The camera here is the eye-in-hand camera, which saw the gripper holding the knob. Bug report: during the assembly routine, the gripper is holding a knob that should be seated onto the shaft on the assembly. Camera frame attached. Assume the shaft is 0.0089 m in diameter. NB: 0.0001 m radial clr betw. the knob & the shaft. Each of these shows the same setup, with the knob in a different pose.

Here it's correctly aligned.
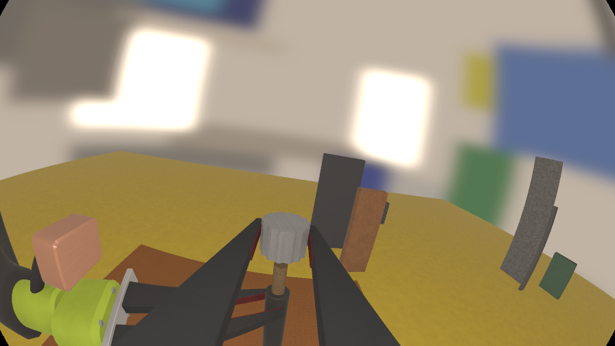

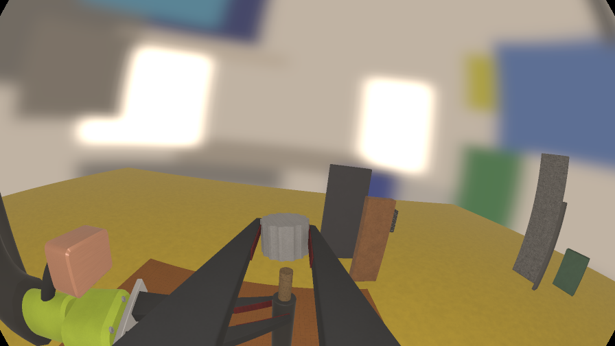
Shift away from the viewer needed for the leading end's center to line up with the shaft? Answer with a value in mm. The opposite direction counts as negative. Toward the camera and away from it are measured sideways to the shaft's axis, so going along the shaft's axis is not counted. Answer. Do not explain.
+3.6
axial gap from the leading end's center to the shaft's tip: 17.1 mm

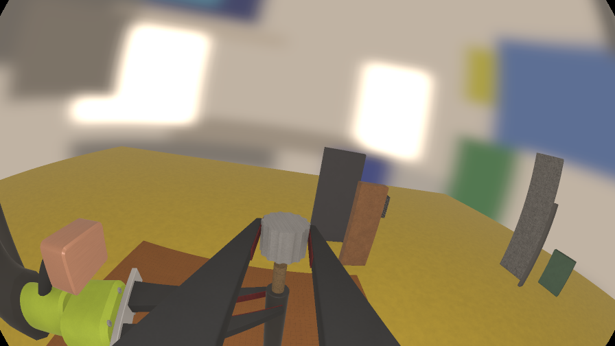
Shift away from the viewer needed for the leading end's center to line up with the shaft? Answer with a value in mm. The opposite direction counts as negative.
+4.0
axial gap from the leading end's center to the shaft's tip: 14.0 mm

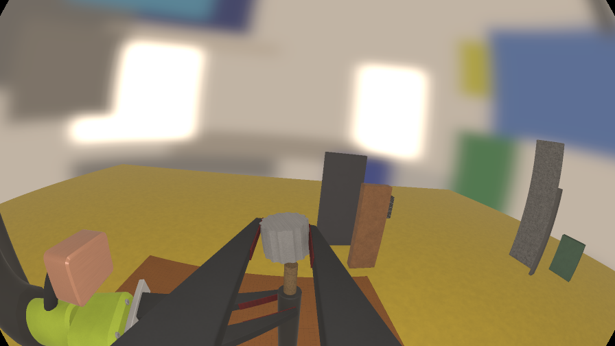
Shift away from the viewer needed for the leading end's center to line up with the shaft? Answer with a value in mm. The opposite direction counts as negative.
+2.1
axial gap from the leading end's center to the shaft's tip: 11.5 mm

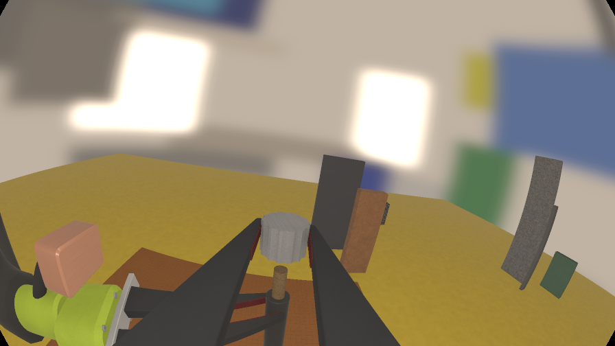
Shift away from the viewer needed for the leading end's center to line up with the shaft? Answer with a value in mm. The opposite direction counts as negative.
+0.1
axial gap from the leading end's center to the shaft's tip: 14.6 mm

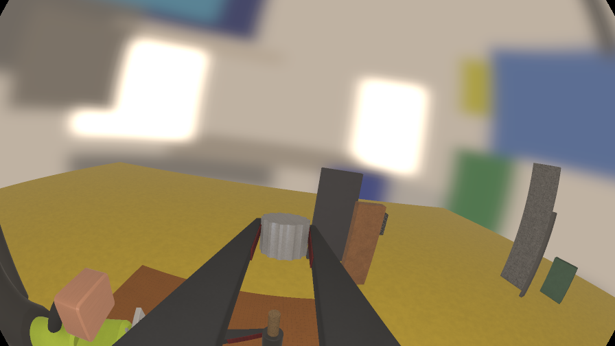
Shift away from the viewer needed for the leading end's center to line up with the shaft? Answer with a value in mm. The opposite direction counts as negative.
+0.9
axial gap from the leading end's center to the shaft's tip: 56.2 mm

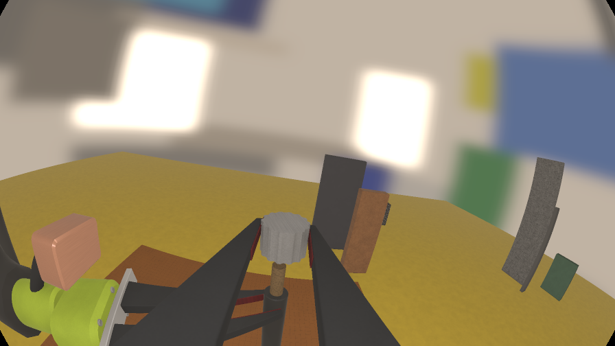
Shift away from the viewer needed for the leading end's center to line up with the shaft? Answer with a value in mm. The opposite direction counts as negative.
-1.2
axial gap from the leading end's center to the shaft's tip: 10.6 mm

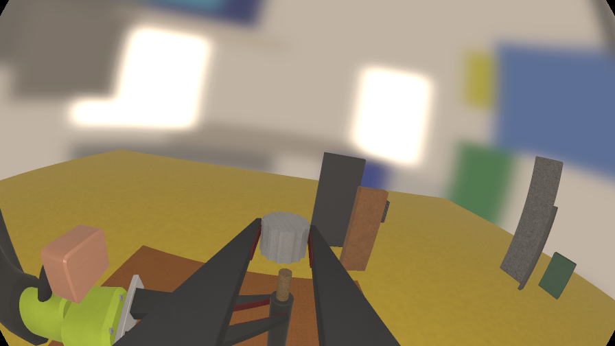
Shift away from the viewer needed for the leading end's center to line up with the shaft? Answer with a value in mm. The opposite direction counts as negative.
+1.6
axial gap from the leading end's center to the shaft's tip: 18.0 mm
